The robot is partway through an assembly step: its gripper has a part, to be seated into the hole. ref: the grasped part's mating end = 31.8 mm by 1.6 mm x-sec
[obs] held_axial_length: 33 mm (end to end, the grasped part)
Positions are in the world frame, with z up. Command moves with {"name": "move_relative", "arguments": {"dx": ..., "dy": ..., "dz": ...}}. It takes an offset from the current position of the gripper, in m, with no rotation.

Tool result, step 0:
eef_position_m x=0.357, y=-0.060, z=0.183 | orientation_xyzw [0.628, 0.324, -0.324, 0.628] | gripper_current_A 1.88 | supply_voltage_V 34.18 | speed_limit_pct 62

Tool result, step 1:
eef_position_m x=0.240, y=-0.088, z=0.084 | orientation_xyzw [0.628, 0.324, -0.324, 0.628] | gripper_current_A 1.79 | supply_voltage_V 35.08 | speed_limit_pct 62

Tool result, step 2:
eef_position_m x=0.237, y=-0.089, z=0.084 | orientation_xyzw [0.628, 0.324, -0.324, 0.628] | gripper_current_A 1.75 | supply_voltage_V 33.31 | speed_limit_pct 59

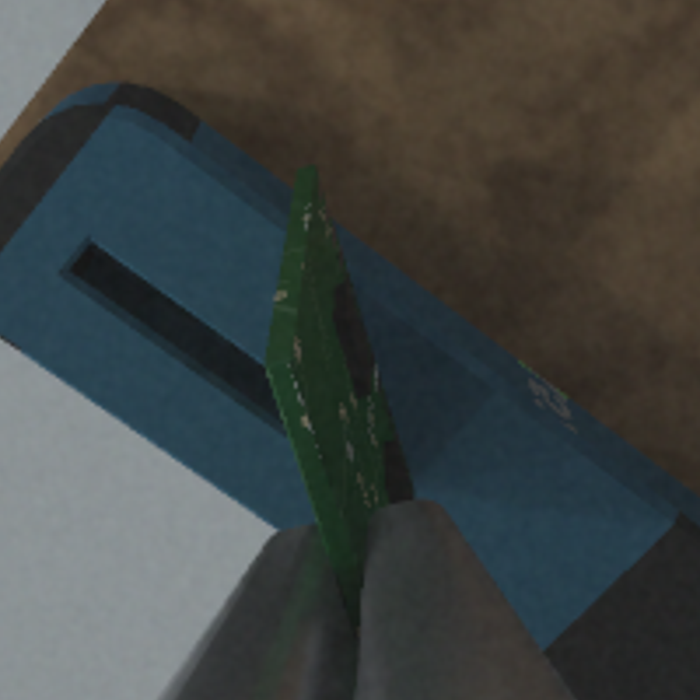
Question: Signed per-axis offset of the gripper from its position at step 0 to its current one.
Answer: x=-0.120, y=-0.029, z=-0.099
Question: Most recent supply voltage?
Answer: 33.31 V
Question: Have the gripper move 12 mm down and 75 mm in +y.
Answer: {"name": "move_relative", "arguments": {"dx": 0.000, "dy": 0.075, "dz": -0.012}}
